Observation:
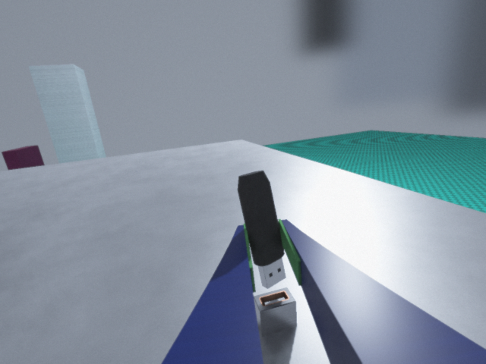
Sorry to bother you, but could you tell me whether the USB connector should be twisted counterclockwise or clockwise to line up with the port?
Clockwise
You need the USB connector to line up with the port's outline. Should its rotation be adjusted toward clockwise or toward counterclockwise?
It should be adjusted toward clockwise.
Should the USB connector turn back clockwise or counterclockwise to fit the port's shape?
clockwise
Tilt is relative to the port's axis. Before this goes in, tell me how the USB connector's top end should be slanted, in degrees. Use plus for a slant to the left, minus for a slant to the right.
-8°
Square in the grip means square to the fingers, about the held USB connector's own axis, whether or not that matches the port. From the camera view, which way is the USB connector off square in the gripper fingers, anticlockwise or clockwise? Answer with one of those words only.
anticlockwise
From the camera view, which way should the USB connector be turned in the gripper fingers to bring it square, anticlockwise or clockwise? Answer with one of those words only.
clockwise
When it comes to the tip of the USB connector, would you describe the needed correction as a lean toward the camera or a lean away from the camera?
Away
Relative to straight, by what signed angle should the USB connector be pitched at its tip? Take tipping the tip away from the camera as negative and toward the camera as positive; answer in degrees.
-9°
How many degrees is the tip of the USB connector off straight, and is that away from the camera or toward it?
9°, toward the camera
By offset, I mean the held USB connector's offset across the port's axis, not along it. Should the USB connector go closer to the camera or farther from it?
Closer
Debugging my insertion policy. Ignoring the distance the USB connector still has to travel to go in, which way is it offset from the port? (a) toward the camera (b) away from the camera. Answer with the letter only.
b
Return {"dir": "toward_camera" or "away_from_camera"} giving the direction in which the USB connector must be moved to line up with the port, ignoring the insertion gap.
{"dir": "toward_camera"}
